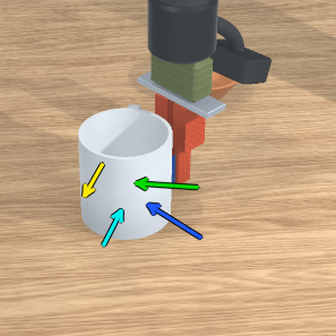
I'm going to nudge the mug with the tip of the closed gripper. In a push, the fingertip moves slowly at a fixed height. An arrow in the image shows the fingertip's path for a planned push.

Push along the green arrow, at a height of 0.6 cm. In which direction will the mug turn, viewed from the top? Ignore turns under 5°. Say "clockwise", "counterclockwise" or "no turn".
counterclockwise
